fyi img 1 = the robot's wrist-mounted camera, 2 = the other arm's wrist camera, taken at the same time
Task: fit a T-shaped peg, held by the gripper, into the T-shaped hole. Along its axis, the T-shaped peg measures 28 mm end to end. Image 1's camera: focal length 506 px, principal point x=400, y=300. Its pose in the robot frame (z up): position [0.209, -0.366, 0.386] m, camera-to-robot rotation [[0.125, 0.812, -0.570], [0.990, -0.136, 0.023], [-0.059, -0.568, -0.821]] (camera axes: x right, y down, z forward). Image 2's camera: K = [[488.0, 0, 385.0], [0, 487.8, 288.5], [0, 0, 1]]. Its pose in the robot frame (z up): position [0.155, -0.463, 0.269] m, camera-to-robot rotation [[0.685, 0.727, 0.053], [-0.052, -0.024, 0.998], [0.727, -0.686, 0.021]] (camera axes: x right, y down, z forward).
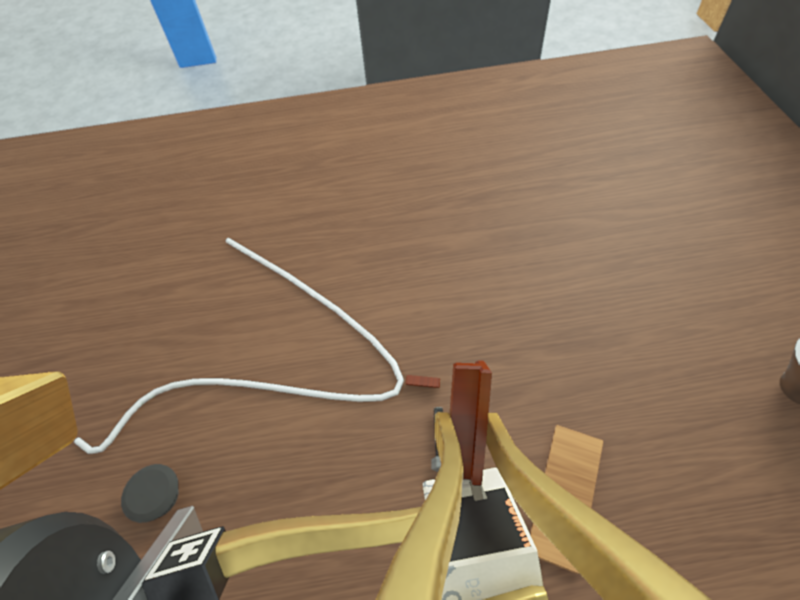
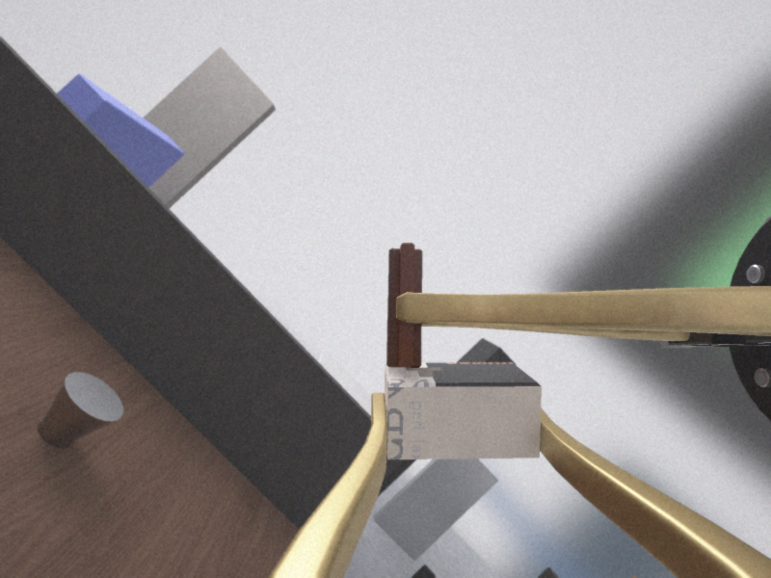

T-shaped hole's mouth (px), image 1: x=465, y=492
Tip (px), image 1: x=462, y=477
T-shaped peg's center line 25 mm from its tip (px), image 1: x=470, y=376
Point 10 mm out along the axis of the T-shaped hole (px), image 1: x=458, y=451
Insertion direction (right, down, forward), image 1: [0.19, 0.97, 0.15]
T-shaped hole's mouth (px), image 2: x=425, y=372
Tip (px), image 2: x=404, y=367
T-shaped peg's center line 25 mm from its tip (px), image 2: x=406, y=258
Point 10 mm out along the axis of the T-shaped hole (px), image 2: x=426, y=327
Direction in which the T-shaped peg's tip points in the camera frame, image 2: [-0.02, 0.99, -0.16]
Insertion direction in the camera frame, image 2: [0.00, 1.00, 0.08]
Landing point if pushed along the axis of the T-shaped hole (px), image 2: x=404, y=372
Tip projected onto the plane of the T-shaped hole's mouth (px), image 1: x=463, y=481
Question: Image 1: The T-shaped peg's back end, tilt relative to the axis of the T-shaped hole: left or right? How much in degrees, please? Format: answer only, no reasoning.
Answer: Right, 14.0°
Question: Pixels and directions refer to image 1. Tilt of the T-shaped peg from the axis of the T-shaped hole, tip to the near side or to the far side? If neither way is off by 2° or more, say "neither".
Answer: neither
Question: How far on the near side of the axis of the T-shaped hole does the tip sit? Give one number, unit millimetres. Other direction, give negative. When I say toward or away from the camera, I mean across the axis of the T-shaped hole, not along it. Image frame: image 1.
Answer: -4.7
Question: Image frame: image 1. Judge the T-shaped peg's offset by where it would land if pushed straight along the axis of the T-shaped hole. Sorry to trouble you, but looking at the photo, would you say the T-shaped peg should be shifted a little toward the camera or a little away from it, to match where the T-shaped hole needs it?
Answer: toward
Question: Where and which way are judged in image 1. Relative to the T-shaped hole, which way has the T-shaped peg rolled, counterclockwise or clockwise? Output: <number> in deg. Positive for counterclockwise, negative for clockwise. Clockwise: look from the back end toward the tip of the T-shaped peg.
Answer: 0.0
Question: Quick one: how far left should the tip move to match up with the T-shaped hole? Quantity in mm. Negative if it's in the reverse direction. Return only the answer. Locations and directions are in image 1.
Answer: -0.1
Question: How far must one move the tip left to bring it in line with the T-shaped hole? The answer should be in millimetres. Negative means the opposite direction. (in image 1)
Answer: -0.1
